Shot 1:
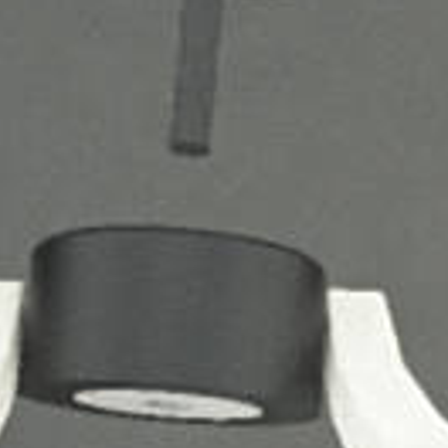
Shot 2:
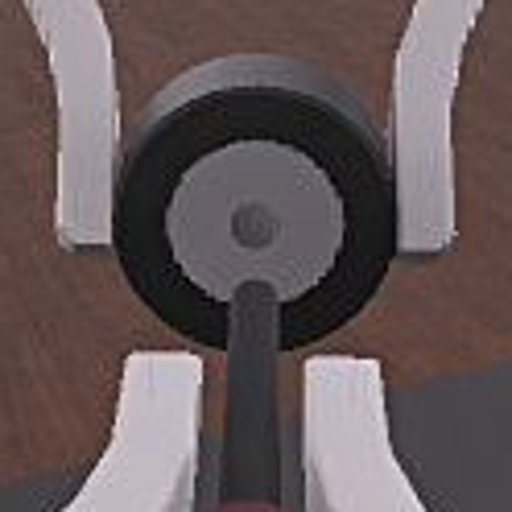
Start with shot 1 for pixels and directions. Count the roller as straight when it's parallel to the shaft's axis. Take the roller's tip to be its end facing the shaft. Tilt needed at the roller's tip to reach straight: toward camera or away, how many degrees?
Away, 3°

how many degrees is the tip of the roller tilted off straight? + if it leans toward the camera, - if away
+3°

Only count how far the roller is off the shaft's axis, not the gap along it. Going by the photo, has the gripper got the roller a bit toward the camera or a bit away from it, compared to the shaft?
A bit toward the camera, 2.9 mm.

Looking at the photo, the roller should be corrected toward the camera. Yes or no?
No
